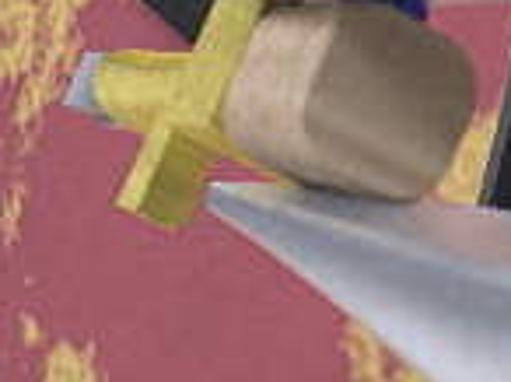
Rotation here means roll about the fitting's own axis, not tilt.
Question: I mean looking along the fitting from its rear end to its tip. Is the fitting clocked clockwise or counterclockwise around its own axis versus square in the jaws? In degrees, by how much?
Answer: Clockwise, 22.5 degrees
